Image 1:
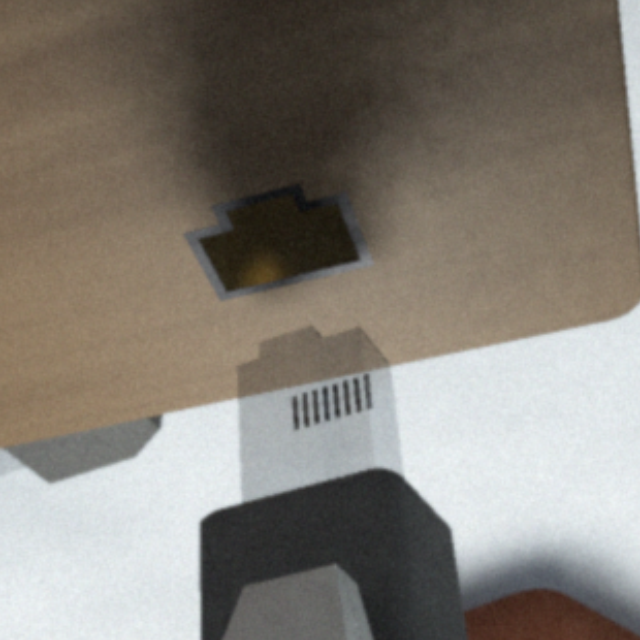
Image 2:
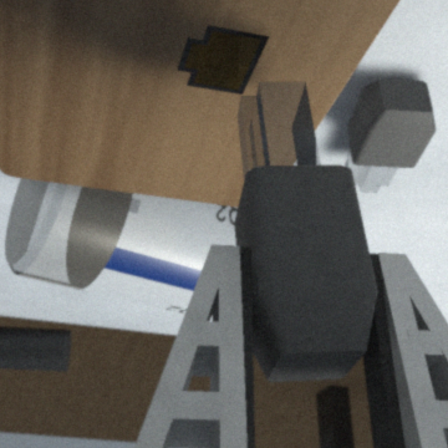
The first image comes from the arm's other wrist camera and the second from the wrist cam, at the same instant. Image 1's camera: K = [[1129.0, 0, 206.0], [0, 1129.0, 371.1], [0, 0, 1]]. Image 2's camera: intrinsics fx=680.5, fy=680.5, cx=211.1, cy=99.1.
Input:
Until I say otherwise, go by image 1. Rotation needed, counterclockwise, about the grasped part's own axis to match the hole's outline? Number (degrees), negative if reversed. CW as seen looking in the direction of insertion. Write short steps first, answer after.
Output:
Across its tip, its midline runs from (254, 381) to (375, 343)
Matched to the hole, that would run from (250, 376) to (379, 349)
So it's rolled about 9° counterclockwise
So: -9

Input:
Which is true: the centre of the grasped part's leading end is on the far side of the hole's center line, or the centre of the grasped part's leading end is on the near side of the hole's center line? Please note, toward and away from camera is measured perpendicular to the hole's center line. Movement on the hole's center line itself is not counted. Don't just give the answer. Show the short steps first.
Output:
Image 1: tip at (313, 363), hole at (279, 249)
Image 2: tip at (276, 104), hole at (226, 61)
Let g be the gap along the axis, d the offset away from image 1's camera, and s the offset to the right in image 1
s ≈ 2.4 mm
In image 1 it looks 10.0 mm out along the axis: 0.73 g + 0.69 d - 0.01 s = 10.0
In image 2 it looks 7.3 mm across the axis (right is positive): 0.87 d + 0.5 s = 7.3
Solving: g = 7.1 mm, d = 7.0 mm
So: Far side

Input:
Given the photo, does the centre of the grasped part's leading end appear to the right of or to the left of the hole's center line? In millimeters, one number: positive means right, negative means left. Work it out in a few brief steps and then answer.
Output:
Tip at (313, 363), hole at (279, 249)
Gap along the axis ≈ 7.1 mm
Pushed straight in, it lands at (309, 301)
Its miss has a component of 27.3 px right
Scale that way ≈ 11.37 px/mm
Offset = 27.3 / 11.37 = 2.4 mm
So: 2.4

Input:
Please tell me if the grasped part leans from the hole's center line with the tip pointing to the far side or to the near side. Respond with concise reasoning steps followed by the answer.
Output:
Tip at (313, 363)
10 mm back along its center line: (321, 465)
If it were straight, that would be at (319, 460)
The difference has a component of 5.2 px to the far side
At about 6.62 px/mm, that's 5.2 / 6.62 = 0.8 mm
Its rear end leans asin(0.8 / 10) = 5° that way, so its tip points to the near side
So: Near side

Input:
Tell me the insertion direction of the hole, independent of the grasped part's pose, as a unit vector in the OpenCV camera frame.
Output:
[0.01, -0.80, 0.61]

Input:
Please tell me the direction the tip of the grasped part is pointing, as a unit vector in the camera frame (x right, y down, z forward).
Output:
[-0.01, -0.84, 0.54]

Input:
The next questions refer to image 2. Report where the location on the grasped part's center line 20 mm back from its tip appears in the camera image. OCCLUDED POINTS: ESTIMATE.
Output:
(294, 229)

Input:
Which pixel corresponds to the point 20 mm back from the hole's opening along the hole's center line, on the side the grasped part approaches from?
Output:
(226, 175)

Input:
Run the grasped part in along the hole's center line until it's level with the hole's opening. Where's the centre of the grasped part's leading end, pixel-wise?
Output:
(274, 68)

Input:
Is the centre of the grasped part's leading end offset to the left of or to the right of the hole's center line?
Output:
Right

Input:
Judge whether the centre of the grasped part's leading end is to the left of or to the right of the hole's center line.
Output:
Right
